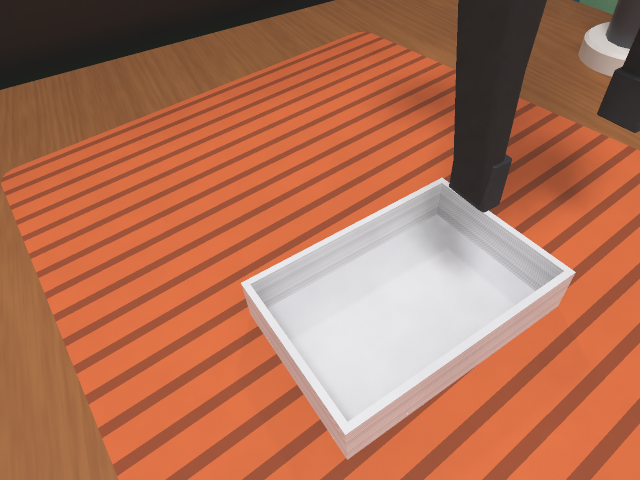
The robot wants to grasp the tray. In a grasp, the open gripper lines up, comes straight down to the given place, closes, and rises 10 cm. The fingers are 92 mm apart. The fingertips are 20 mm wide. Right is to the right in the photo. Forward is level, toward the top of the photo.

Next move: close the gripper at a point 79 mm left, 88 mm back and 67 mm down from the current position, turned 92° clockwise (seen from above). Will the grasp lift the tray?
Yes.
